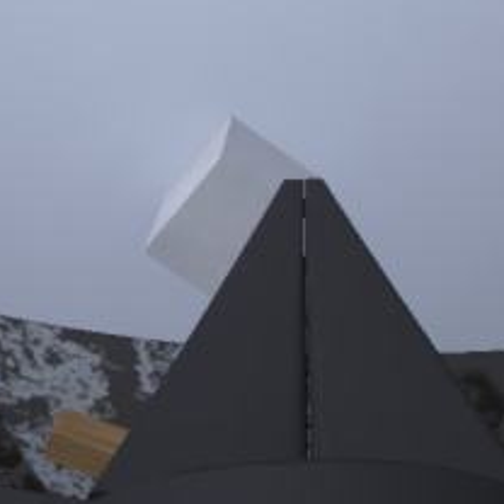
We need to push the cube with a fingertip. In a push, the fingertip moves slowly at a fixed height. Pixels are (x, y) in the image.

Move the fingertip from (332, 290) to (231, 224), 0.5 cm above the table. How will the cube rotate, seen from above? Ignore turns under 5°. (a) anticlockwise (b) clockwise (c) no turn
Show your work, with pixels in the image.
In the image, it goes mostly left.
The center of mass is at (240, 215). Projected to the push's height, it's at (243, 195).
The push's line passes below the center of mass.
Pushing left, below the center of mass, turns it clockwise.
Answer: b
